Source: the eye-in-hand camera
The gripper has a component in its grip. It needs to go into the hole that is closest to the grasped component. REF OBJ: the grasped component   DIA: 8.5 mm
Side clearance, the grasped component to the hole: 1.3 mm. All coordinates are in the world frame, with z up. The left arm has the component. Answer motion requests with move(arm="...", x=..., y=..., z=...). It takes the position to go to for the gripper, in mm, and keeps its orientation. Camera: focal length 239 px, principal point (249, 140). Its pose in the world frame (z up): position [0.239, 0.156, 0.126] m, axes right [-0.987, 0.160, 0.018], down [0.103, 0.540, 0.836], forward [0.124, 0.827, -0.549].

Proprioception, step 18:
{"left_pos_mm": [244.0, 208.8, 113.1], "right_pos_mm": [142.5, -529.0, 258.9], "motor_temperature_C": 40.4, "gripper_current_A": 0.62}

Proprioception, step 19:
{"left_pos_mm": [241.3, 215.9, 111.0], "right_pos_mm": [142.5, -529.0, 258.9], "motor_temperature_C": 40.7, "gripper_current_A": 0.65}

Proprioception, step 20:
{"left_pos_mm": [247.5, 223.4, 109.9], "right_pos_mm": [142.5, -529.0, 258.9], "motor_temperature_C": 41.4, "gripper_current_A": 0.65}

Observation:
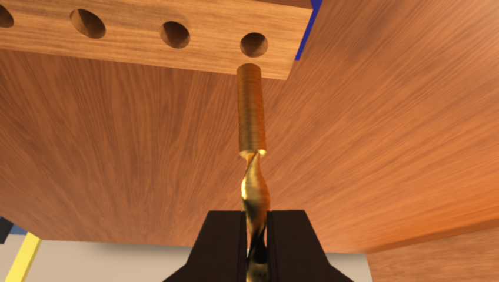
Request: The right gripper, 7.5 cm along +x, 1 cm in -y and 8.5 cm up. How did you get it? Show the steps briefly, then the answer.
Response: Now at [142.5, -529.0, 258.9]
Move by [75.0, -10.0, 85.0]
x: 142.5 + 75.0 = 217.5
y: -529.0 - 10.0 = -539.0
z: 258.9 + 85.0 = 343.9
=> move(arm="right", x=217.5, y=-539.0, z=343.9)
